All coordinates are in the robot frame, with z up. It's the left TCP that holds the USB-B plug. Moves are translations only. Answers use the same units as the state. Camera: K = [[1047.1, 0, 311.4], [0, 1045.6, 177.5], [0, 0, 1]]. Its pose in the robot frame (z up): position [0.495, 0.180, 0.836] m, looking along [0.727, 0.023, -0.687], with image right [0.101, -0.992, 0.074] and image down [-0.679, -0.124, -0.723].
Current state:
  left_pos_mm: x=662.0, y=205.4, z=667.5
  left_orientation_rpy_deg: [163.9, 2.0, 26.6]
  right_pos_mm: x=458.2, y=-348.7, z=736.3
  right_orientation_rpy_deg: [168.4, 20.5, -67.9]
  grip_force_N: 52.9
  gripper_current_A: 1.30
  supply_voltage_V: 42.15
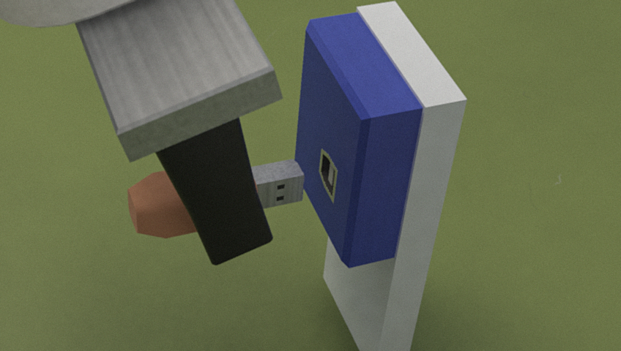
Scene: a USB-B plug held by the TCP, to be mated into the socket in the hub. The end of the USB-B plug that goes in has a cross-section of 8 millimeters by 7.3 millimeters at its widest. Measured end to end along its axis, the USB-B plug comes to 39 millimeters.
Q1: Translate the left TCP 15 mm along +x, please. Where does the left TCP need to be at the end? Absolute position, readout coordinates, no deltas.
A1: x=677.0, y=205.4, z=667.5
